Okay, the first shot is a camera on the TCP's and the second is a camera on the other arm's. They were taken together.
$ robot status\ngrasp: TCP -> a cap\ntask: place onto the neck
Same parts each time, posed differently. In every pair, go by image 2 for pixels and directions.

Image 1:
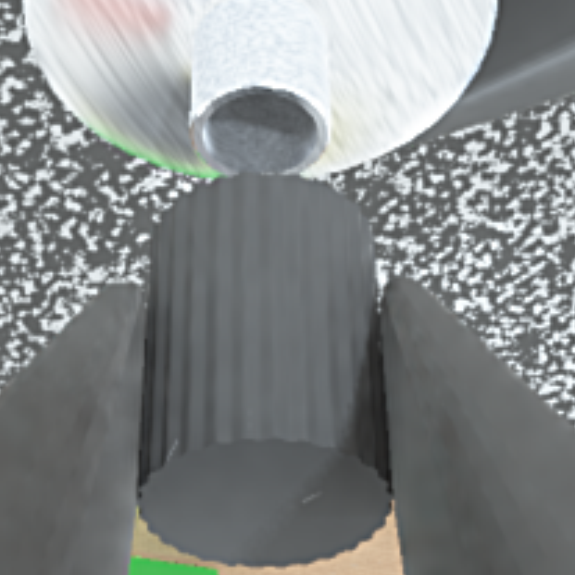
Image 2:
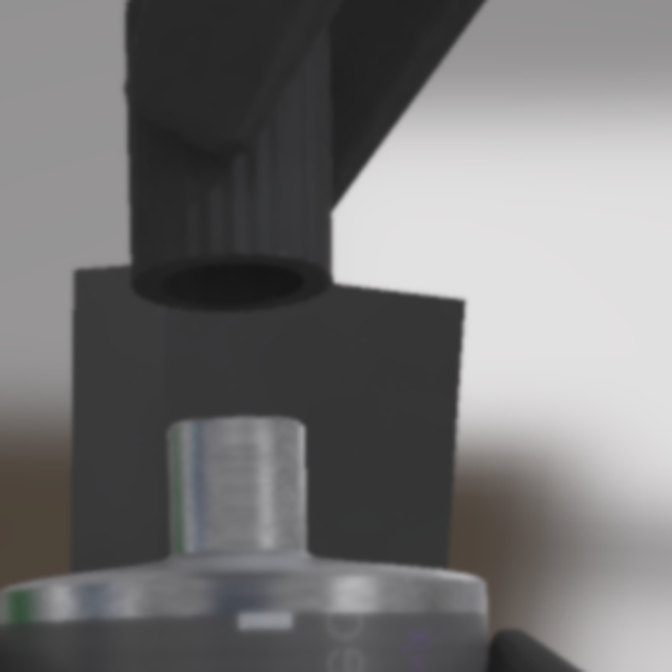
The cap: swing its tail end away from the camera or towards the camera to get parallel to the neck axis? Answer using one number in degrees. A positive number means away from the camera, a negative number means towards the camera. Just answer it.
0
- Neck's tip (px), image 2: (235, 427)

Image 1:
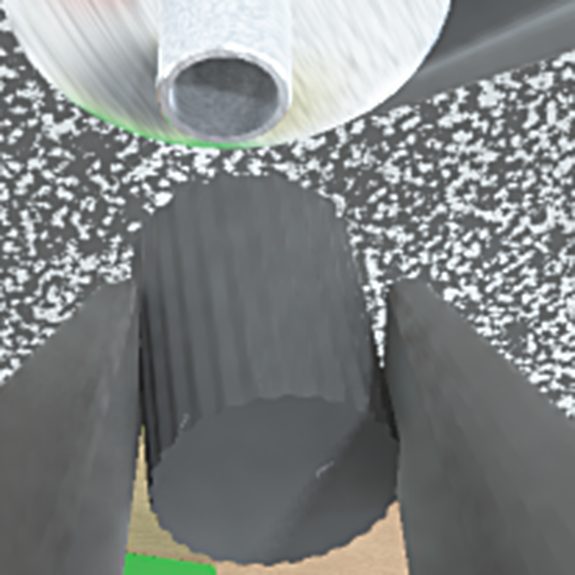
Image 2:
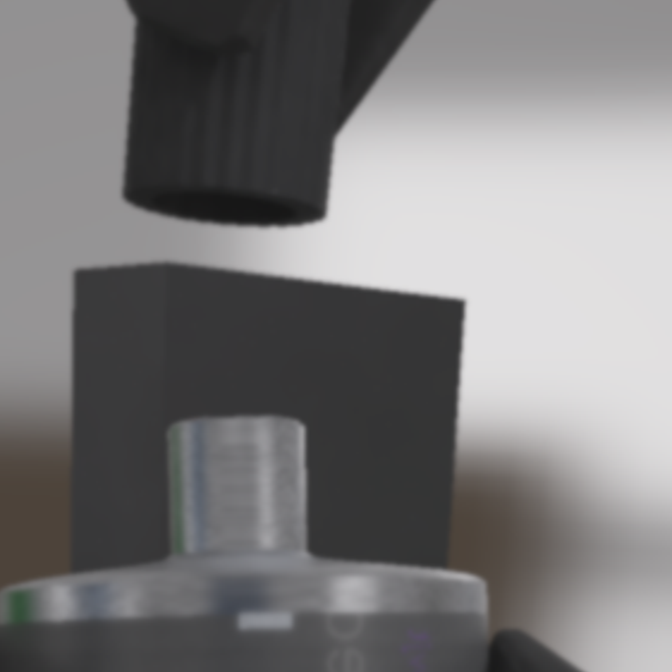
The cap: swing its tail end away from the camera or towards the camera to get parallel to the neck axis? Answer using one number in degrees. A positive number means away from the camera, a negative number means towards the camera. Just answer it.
+9
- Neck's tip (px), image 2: (235, 427)

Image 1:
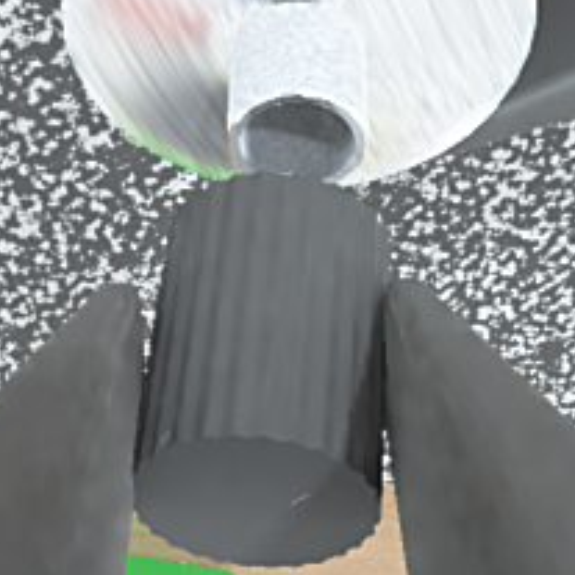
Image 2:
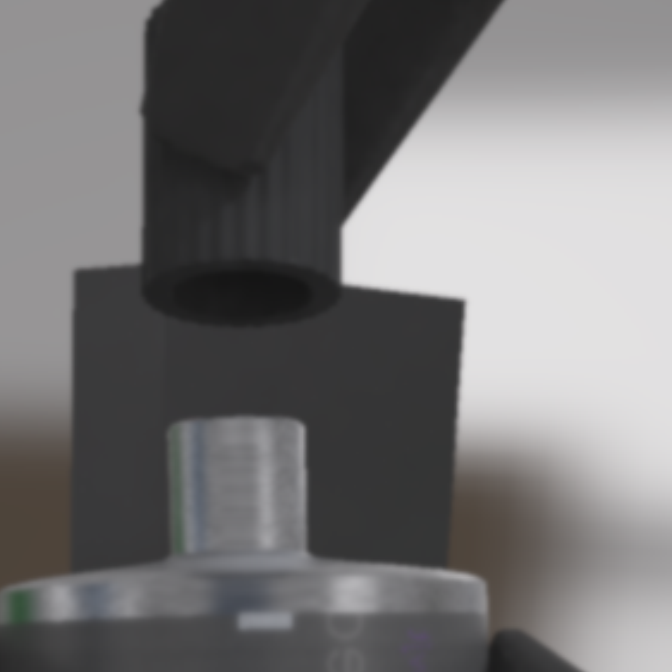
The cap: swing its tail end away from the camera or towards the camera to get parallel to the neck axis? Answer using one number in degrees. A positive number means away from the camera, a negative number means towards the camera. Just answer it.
-4
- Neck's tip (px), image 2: (235, 427)

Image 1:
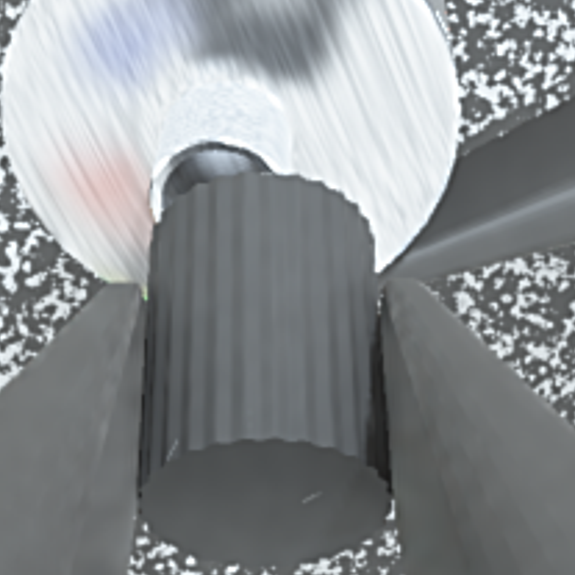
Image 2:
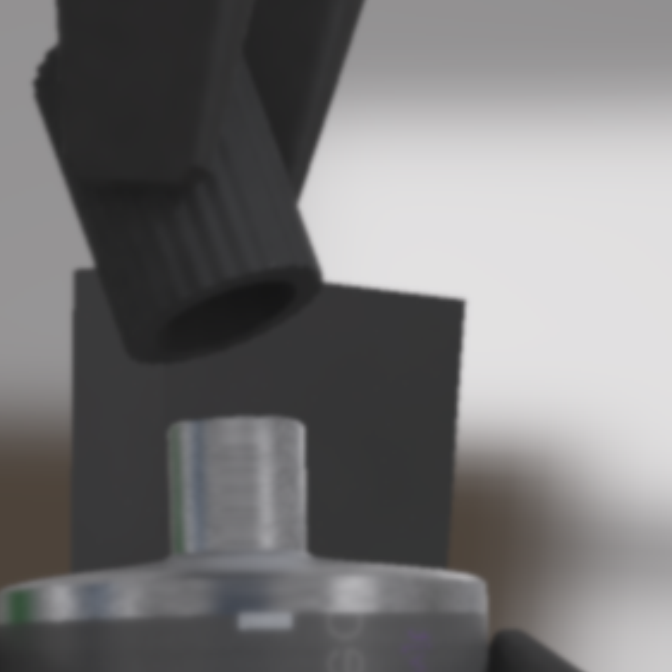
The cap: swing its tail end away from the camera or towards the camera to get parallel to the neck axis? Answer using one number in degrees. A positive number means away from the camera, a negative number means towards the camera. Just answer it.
-4
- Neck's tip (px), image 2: (235, 427)

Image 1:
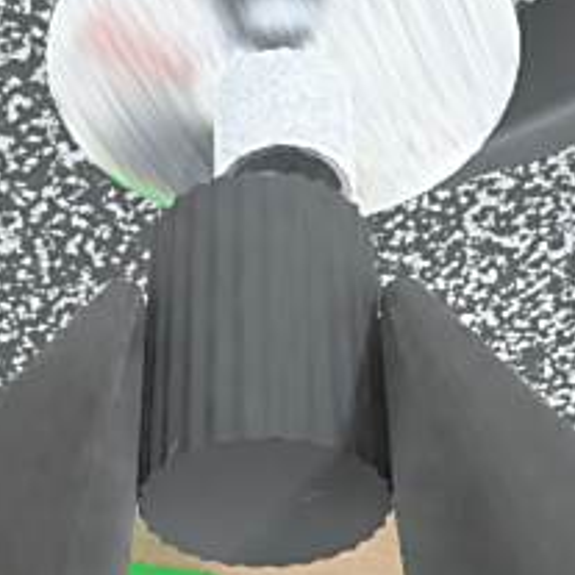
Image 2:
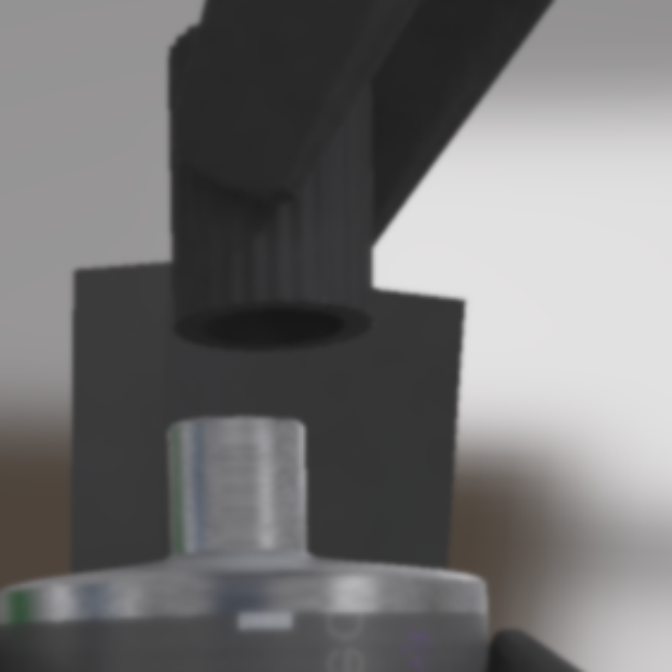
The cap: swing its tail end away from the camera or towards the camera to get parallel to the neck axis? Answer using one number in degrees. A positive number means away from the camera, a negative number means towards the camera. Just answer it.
0
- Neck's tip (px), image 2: (235, 427)

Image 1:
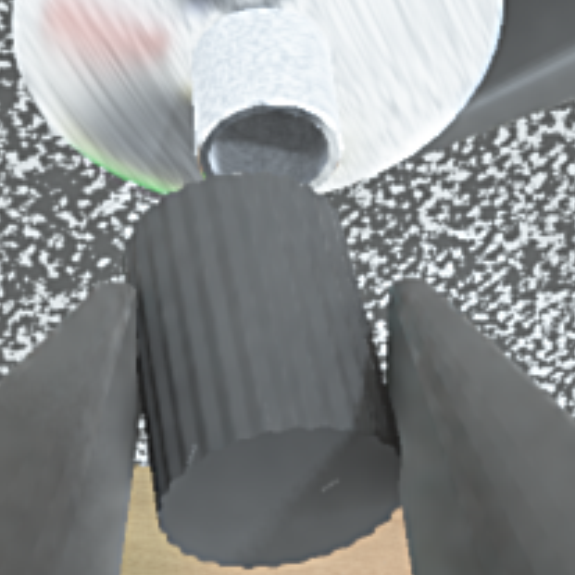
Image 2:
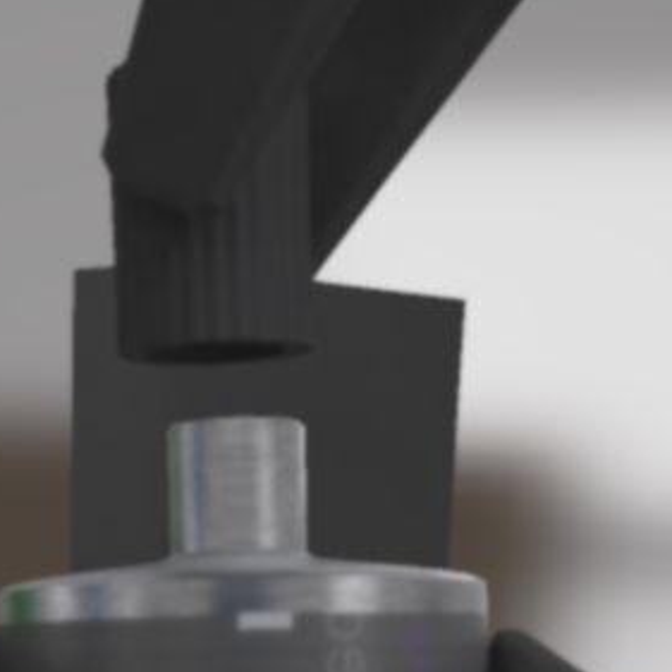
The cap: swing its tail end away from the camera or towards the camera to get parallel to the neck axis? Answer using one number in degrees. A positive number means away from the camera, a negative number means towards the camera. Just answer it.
+6
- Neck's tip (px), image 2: (235, 427)
